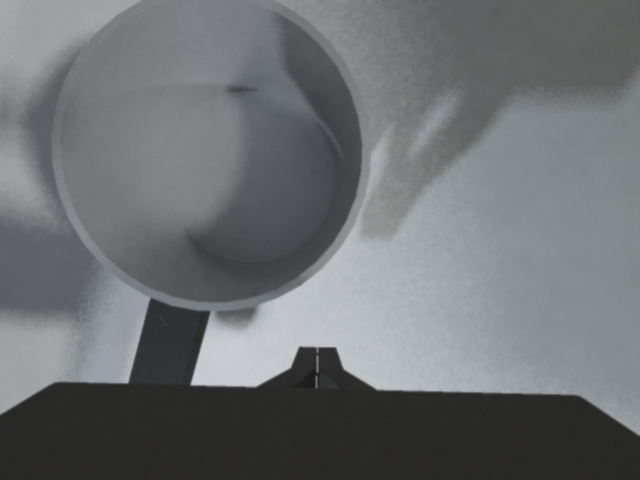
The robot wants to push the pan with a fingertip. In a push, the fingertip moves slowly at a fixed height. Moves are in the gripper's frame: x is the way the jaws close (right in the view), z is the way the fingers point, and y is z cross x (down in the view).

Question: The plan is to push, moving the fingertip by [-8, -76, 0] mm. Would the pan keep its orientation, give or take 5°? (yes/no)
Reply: no
